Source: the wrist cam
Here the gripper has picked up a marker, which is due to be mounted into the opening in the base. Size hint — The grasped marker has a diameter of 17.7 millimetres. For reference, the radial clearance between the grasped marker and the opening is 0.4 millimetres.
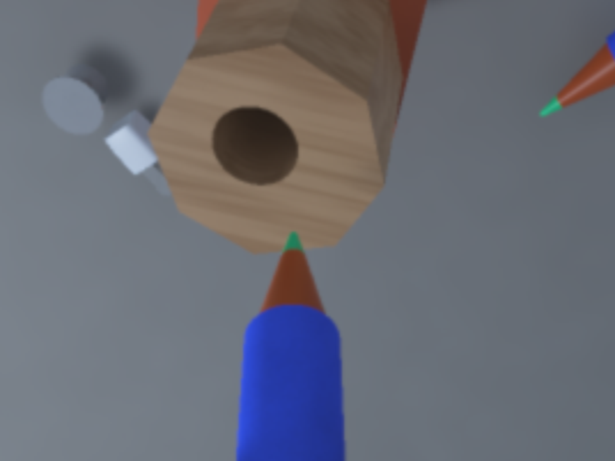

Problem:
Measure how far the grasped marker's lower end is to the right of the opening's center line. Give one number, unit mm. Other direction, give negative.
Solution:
13.2
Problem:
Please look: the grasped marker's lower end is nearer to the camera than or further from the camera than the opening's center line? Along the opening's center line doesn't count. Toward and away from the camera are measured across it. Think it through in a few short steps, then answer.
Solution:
Leading end at (293, 235), opening at (254, 147)
Gap along the axis ≈ 12.0 mm
Pushed straight in, it lands at (302, 202)
Its miss has a component of 36.5 px further from the camera
Scale that way ≈ 3.98 px/mm
Offset = 36.5 / 3.98 = 9.2 mm
Final answer: Further
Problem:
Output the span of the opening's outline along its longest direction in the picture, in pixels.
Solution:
90
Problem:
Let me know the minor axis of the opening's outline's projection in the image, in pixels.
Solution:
75
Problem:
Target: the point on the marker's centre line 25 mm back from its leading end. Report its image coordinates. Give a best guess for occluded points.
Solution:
(292, 315)
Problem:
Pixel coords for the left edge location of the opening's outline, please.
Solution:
(212, 132)
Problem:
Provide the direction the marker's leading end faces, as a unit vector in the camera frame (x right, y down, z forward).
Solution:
[-0.02, -0.73, 0.68]
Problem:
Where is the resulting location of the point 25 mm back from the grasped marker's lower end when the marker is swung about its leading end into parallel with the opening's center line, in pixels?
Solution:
(272, 313)
